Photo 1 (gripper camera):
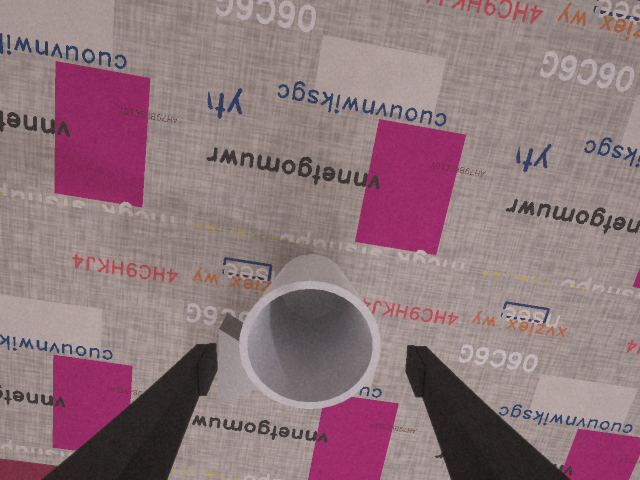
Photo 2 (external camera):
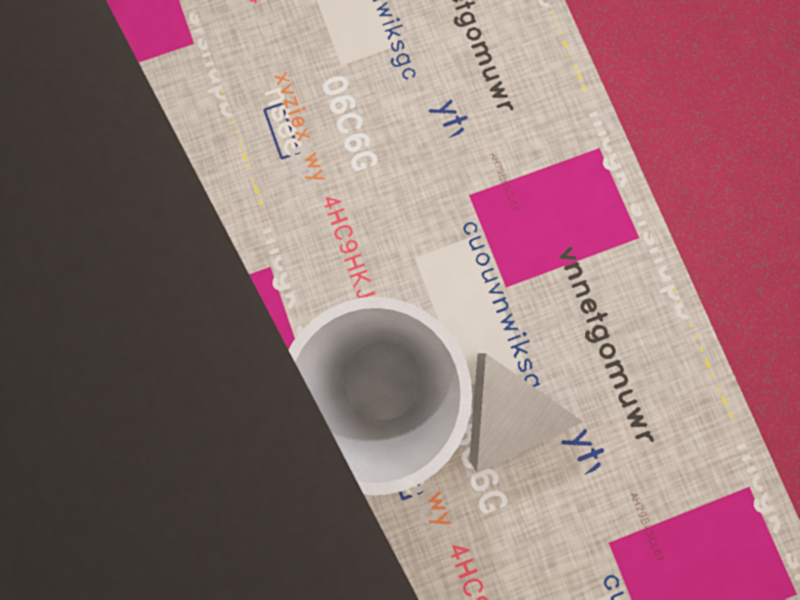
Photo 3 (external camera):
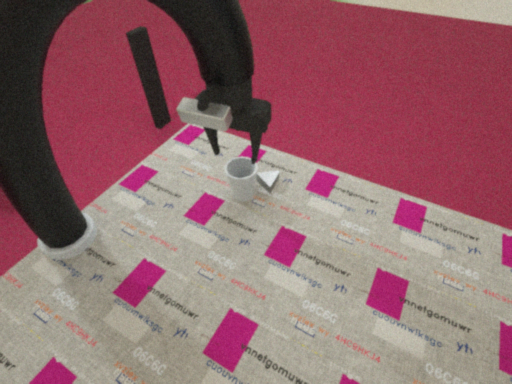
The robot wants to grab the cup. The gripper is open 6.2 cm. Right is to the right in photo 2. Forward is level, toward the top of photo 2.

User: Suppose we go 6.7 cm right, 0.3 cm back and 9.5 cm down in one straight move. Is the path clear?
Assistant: No
